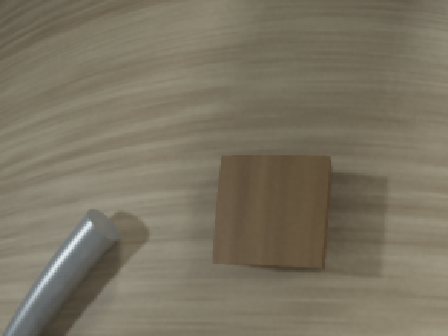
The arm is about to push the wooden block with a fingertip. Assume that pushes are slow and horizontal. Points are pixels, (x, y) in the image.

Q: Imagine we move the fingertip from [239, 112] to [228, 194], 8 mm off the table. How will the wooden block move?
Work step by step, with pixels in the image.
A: In the image, it goes mostly down.
The center of mass is at [274, 213].
The push's line passes left of the center of mass.
Pushing down, left of the center of mass, turns it counterclockwise.
Answer: It slides, and turns counterclockwise by about 30° (seen from above).
